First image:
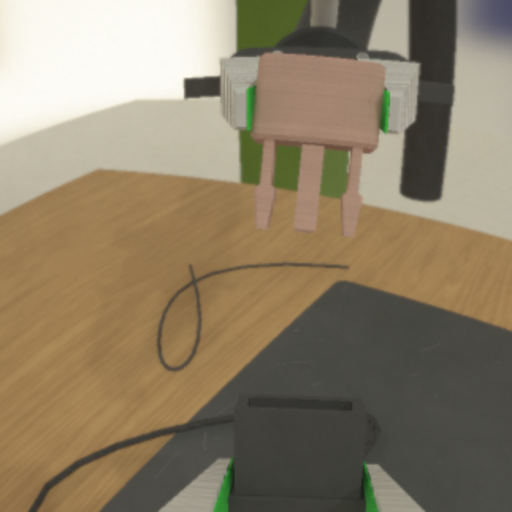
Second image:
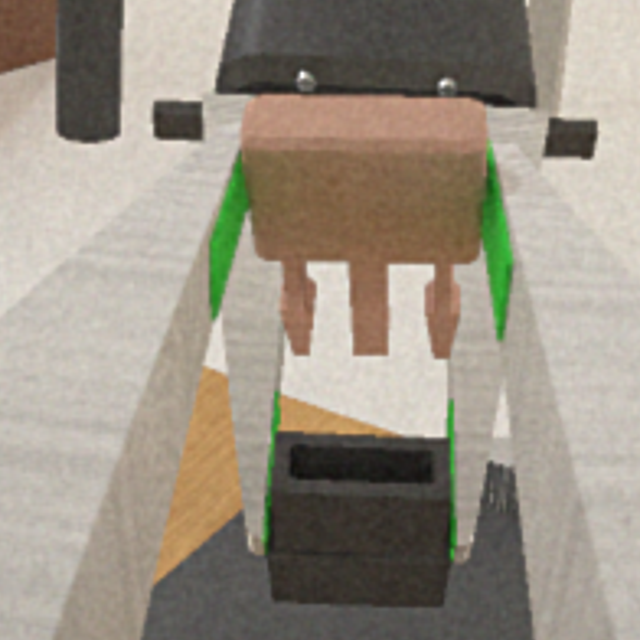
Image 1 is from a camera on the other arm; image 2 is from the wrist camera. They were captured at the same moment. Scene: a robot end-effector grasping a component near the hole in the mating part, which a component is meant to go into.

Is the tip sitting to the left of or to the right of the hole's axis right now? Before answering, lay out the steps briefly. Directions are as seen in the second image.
Tip at [371, 340], hole at [361, 464]
Gap along the axis ≈ 39.1 mm
Pushed straight in, it lands at [365, 484]
Its miss has a component of 4.7 px to the right
Scale that way ≈ 6.06 px/mm
Offset = 4.7 / 6.06 = 0.8 mm
Final answer: right

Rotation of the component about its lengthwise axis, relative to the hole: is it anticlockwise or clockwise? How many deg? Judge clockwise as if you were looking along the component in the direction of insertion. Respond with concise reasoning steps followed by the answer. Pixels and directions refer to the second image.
Across its tip, its midline runs from [294, 338] to [449, 341]
Matched to the hole, that would run from [294, 339] to [449, 340]
So it's rolled about 1° clockwise
Final answer: 1° clockwise

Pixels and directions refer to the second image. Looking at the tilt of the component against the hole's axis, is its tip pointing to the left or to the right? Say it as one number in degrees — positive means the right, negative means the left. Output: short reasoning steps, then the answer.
Tip at [371, 340]
30 mm back along its center line: [365, 184]
If it were straight, that would be at [379, 183]
The difference has a component of 13.2 px to the left
At about 8.45 px/mm, that's 13.2 / 8.45 = 1.6 mm
Its back end leans asin(1.6 / 30) = 3° that way, so its tip points to the right
Final answer: 3

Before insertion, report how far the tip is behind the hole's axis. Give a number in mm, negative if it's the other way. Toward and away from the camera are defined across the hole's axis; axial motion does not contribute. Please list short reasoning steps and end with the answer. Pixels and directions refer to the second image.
The second image: tip at [371, 340], hole at [361, 464]
The first image: tip at [304, 232], hole at [300, 403]
Let g be the gap along the axis, d the offset away from the second image's camera, and s the offset to the right in the second image
s ≈ 0.8 mm
In the second image it looks 17.2 mm out along the axis: 0.53 g + 0.85 d = 17.2
In the first image it looks 38.3 mm out along the axis: 0.95 g - 0.32 d = 38.3
Solving: g = 39.0 mm, d = -4.1 mm
Final answer: -4.1
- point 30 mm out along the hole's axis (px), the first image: [306, 273]
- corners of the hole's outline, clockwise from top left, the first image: [249, 397], [352, 401], [354, 410], [246, 406]
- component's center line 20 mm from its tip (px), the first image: [313, 145]
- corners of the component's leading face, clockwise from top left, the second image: [296, 321], [449, 324], [450, 359], [292, 356]
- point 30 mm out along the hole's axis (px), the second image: [365, 357]
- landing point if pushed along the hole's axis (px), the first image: [297, 398]

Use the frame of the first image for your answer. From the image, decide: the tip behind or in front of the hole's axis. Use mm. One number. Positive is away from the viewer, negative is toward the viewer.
3.9

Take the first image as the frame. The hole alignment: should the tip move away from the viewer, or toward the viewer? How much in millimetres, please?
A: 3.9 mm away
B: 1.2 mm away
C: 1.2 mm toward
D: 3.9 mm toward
D
